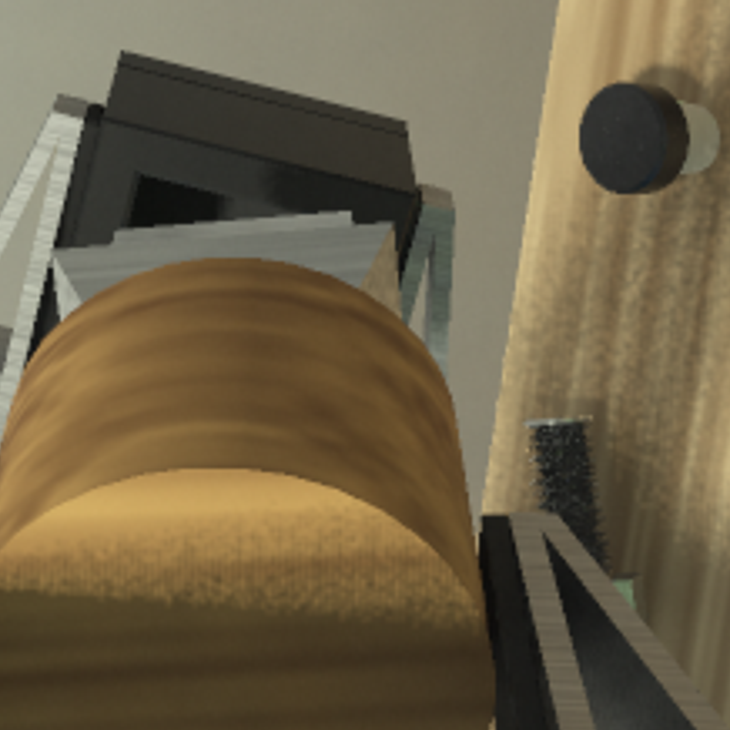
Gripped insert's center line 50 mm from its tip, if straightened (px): [222, 574]
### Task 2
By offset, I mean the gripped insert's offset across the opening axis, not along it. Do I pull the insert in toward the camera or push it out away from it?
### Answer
Push it out away from the camera, 6.2 mm.
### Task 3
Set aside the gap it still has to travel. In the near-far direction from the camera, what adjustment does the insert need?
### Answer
Move it farther from the camera.
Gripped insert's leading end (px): [240, 285]
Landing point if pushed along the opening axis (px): [245, 208]
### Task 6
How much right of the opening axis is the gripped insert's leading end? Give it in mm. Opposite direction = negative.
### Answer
1.1
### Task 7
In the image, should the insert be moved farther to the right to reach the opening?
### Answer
No
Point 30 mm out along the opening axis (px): [220, 399]
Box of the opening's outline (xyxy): [107, 176, 354, 356]
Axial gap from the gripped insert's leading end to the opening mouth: 19.5 mm
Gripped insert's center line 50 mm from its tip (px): [222, 593]
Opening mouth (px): [230, 267]
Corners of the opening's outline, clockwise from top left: [140, 176], [354, 229], [318, 356], [107, 304]
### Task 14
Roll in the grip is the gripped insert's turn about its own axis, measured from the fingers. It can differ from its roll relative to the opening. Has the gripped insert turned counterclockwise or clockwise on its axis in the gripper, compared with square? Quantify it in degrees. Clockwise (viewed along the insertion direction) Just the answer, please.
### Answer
Counterclockwise, 7.5°
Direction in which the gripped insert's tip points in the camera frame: [0.07, -0.32, 0.94]
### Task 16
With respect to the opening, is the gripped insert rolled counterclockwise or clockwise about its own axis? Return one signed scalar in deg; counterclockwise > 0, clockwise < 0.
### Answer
19.9
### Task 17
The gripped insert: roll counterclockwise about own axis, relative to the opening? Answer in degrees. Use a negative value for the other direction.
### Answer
19.9
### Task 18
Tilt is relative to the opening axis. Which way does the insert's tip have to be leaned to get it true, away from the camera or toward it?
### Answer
Away
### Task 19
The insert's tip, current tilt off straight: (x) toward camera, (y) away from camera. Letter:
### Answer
x
